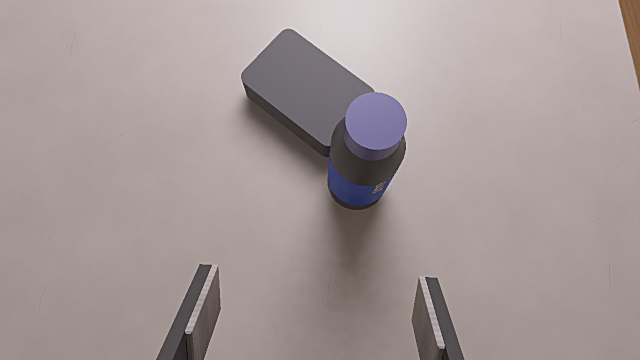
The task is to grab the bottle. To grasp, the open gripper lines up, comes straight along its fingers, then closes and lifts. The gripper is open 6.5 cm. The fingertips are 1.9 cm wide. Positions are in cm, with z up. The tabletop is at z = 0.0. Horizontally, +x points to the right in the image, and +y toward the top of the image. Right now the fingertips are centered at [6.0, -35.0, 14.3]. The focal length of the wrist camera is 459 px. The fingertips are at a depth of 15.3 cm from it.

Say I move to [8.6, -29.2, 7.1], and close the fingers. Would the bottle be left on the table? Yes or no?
Yes

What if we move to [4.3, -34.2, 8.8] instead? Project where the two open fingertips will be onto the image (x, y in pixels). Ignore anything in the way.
[209, 273] and [352, 281]
